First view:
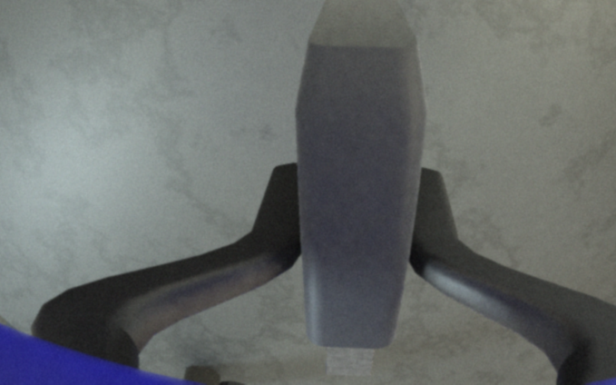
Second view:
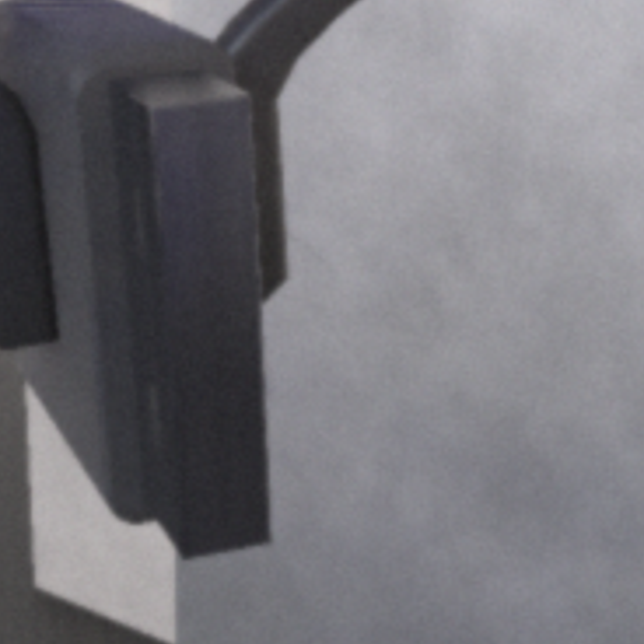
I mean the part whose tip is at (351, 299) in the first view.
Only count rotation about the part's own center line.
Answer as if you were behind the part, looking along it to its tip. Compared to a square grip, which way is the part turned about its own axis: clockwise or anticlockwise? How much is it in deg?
anticlockwise, 0.6 deg
